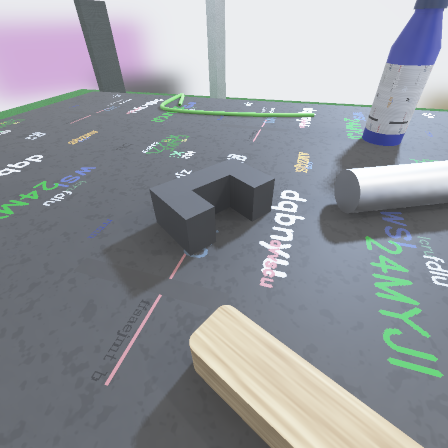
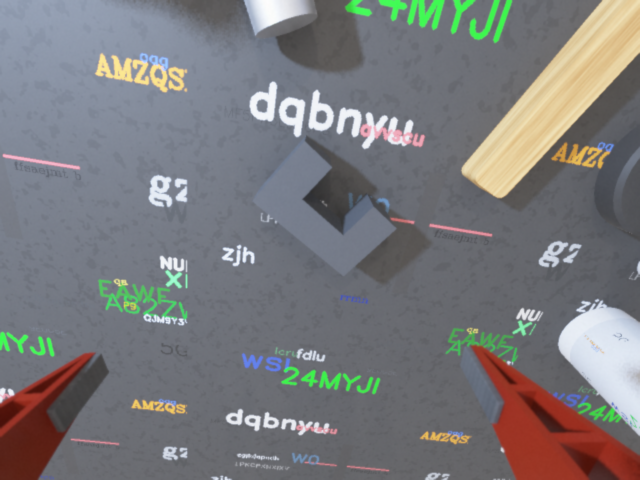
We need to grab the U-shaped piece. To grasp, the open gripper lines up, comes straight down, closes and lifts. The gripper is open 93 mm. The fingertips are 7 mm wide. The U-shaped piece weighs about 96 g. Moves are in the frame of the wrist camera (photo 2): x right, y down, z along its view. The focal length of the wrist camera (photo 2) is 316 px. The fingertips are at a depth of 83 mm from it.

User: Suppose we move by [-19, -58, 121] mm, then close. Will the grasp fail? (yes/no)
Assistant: yes

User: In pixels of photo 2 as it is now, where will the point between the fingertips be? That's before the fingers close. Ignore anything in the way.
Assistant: [276, 198]

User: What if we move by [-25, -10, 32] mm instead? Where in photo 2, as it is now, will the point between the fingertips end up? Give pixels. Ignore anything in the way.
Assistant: [226, 298]

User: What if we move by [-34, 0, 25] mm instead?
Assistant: [191, 330]

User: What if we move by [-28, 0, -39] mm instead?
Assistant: [48, 466]

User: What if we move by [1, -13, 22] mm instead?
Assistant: [294, 294]
